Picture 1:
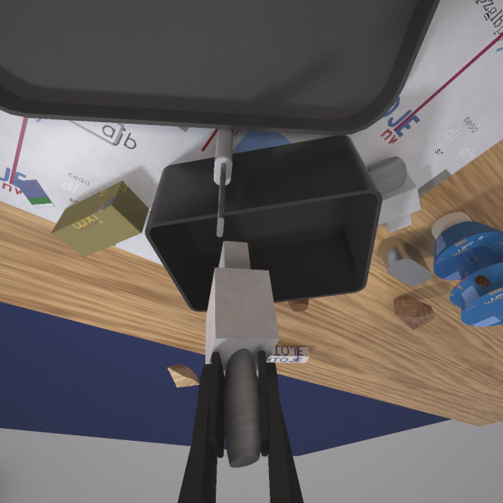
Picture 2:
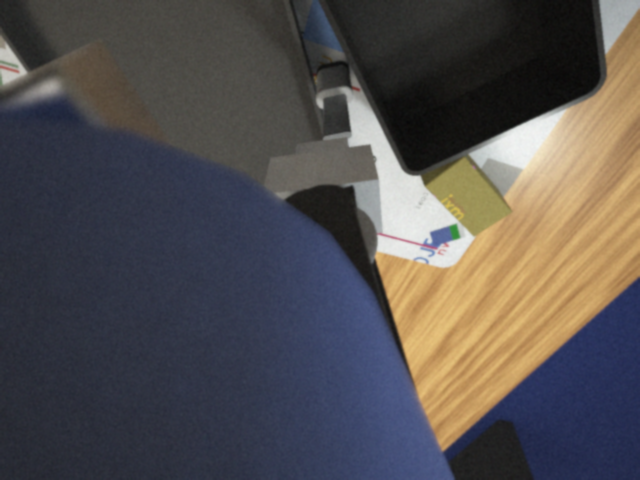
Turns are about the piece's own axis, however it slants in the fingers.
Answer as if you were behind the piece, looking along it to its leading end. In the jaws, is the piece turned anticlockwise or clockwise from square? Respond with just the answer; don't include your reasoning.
clockwise
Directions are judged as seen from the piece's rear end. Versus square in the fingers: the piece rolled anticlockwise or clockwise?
clockwise
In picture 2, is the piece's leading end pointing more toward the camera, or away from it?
away
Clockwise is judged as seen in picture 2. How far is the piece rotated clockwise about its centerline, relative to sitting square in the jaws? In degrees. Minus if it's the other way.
12
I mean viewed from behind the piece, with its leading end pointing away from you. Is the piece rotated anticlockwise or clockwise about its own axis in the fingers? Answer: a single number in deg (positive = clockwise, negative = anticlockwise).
12
